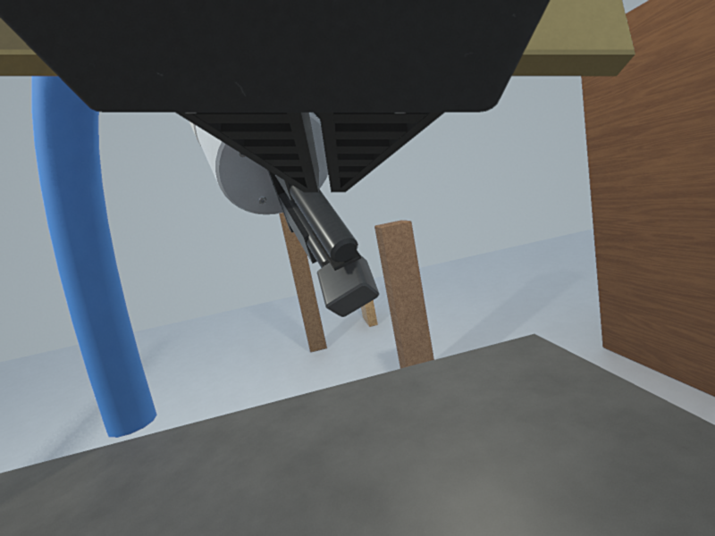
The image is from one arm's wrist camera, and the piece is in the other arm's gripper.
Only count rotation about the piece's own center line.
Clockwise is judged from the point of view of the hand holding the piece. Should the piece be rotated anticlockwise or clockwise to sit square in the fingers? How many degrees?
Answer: 26° anticlockwise
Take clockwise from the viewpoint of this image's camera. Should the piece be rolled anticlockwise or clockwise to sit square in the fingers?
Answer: Clockwise
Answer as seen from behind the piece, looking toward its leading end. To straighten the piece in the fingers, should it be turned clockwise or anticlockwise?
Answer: Anticlockwise
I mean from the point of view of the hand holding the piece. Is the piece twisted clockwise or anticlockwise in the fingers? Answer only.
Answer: Clockwise
